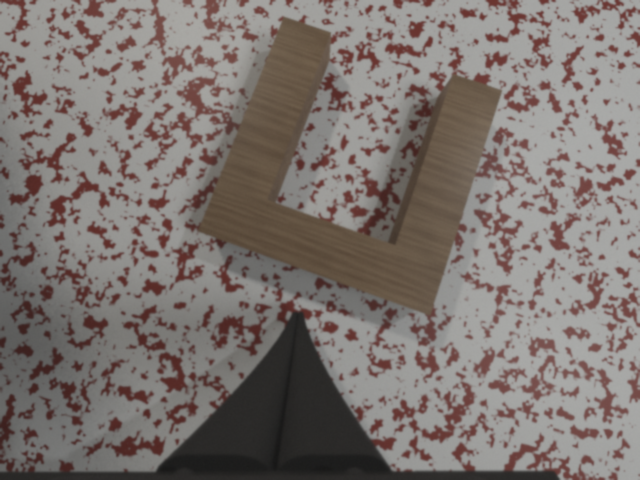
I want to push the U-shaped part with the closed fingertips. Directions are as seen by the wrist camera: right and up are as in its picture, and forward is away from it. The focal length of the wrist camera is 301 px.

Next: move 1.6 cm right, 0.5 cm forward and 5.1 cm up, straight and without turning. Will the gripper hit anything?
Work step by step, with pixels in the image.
Path of the gripper's tip: (298, 319) to (332, 213)
Height above the table: 0.8 cm to 0.8 cm
After 1.9 cm, a finger hits the U-shaped part at (314, 273).
Answer: Yes
